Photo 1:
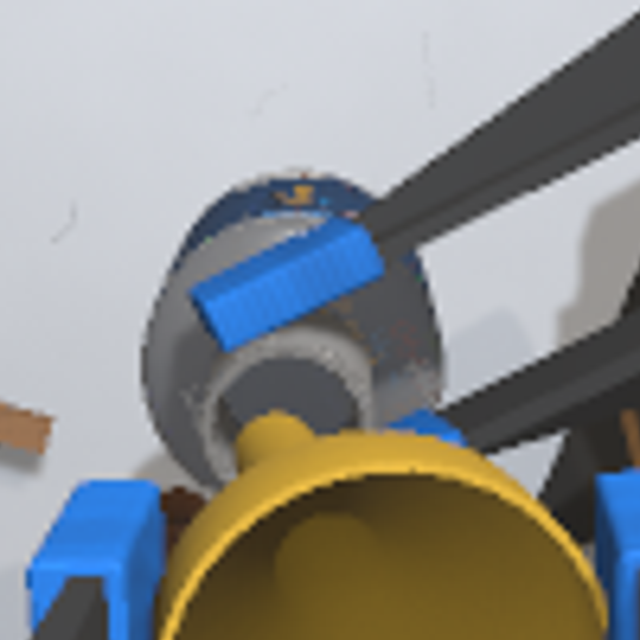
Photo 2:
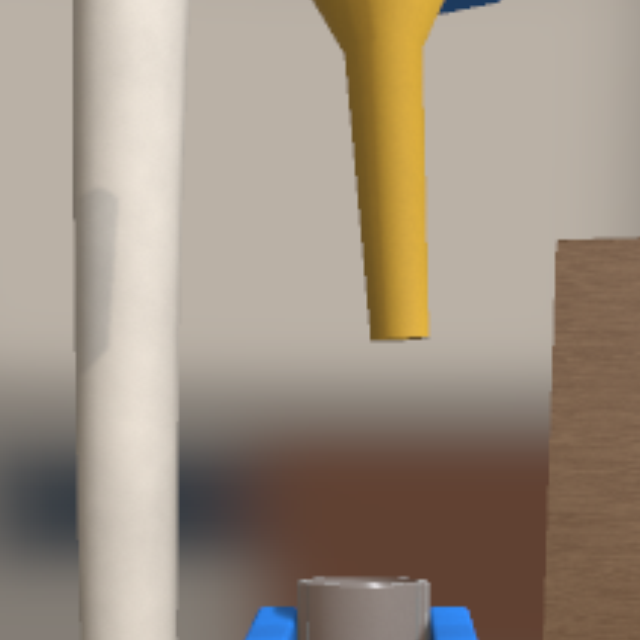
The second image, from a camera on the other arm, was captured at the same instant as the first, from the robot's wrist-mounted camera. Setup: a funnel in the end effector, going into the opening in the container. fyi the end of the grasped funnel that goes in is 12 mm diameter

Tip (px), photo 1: (275, 455)
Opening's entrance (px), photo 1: (287, 430)
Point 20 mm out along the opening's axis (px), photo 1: (283, 469)
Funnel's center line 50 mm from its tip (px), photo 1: (343, 595)
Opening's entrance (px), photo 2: (363, 580)
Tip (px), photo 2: (399, 339)
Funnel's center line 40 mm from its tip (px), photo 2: (384, 65)
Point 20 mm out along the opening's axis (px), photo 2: (363, 461)
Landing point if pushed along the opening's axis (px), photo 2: (398, 581)
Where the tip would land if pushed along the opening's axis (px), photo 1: (284, 380)
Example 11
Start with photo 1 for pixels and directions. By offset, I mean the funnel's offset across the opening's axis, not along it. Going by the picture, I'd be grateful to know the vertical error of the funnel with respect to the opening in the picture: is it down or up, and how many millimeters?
Up, 7 mm
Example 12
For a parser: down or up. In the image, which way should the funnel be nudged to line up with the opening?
down
